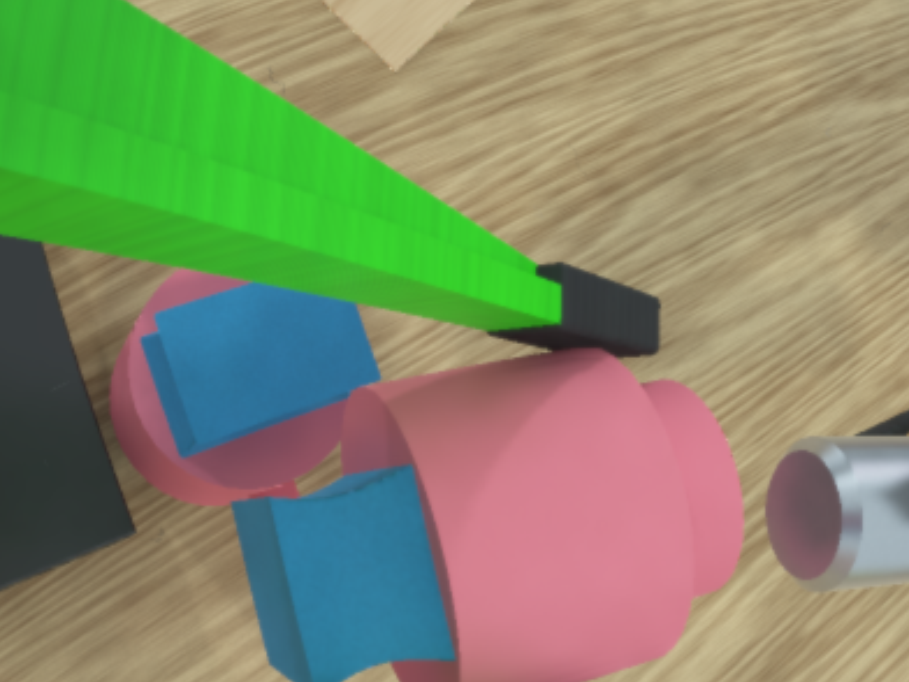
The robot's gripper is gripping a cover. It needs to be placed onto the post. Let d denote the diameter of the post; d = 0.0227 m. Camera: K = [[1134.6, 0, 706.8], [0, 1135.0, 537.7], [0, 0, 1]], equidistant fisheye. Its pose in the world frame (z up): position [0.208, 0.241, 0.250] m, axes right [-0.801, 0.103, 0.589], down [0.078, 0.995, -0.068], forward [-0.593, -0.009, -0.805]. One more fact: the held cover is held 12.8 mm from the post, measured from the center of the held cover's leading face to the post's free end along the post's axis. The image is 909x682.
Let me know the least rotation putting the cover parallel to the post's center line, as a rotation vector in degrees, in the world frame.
[-1, -1, -10]

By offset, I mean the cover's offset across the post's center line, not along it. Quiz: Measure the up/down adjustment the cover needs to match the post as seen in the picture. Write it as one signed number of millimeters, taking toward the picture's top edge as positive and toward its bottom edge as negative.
-4.9 mm

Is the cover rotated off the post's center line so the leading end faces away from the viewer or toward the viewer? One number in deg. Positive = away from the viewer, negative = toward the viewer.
0

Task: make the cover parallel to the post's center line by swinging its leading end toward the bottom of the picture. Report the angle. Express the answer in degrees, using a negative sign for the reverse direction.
10

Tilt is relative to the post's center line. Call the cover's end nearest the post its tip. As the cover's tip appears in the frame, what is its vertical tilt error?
Tip tilted up

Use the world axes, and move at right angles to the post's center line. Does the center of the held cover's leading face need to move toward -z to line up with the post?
No

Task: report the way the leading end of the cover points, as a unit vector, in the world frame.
[-0.98, -0.15, 0.11]

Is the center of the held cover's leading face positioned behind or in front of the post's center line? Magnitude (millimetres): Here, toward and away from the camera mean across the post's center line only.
Behind, 11.7 mm

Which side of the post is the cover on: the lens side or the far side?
the far side

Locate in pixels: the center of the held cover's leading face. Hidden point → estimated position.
(682, 486)

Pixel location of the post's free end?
(802, 515)

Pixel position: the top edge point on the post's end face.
(799, 450)

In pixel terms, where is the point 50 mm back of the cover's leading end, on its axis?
(353, 569)

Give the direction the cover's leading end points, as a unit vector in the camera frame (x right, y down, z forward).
[0.84, -0.23, 0.50]

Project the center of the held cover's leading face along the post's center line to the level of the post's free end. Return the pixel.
(755, 484)
